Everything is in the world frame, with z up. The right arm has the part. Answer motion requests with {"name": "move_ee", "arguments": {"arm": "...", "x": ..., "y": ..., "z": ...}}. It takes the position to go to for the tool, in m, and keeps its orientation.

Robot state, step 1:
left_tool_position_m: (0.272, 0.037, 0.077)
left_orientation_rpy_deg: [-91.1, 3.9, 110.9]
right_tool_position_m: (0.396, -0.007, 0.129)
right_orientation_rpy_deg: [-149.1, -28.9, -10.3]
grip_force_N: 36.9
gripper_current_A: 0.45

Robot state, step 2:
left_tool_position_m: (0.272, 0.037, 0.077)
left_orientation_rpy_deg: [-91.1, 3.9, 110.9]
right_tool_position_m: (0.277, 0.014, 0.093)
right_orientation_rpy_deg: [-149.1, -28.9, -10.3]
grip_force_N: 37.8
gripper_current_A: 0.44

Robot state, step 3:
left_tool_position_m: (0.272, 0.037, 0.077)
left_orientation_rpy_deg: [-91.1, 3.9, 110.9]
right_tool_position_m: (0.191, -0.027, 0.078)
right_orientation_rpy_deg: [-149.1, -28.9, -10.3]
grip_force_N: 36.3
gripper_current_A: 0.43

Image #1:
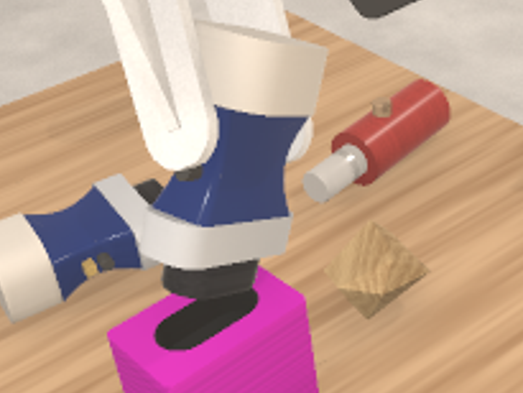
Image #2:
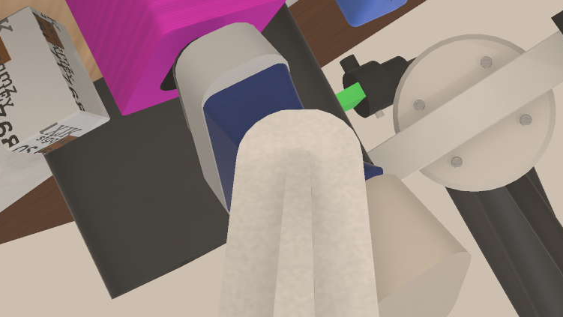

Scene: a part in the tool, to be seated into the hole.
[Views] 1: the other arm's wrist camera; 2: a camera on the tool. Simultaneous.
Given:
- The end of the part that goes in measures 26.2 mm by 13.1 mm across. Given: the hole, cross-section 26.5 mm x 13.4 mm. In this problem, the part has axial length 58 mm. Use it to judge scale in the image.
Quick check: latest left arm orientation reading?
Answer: [-91.1, 3.9, 110.9]
